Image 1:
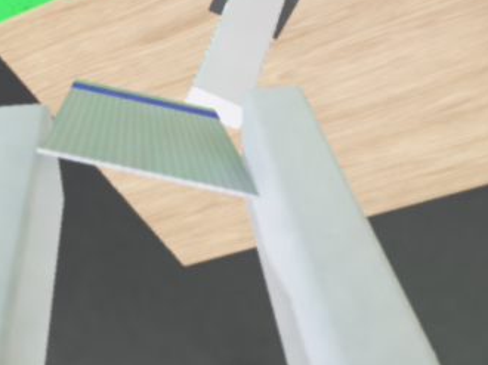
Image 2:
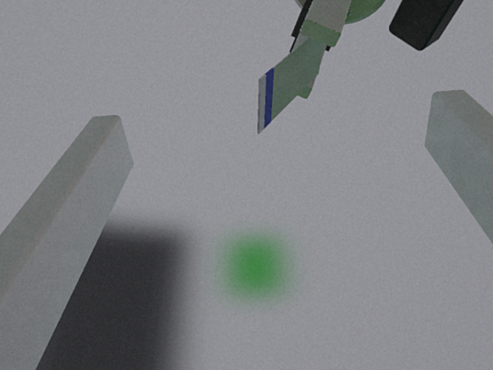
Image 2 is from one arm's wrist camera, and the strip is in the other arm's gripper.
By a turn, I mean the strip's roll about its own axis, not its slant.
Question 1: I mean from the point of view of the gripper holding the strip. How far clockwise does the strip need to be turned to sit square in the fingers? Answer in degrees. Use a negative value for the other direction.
-17
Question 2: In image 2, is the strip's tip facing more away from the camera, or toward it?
toward
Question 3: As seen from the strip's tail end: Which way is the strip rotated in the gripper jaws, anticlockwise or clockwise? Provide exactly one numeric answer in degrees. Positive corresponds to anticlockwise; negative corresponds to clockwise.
-17
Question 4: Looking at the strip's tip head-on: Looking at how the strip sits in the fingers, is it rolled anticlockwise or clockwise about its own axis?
anticlockwise
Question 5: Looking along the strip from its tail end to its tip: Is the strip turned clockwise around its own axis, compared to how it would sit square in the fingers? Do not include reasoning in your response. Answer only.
yes
